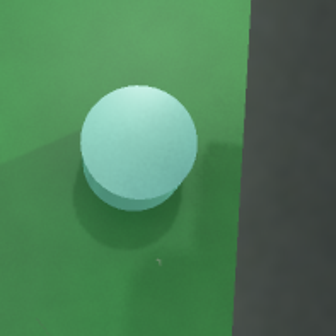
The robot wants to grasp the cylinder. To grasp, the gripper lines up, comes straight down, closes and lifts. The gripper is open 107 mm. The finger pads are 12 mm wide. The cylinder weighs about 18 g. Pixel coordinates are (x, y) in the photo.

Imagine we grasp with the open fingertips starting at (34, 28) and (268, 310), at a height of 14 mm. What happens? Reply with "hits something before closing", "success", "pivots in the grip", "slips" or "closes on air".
success
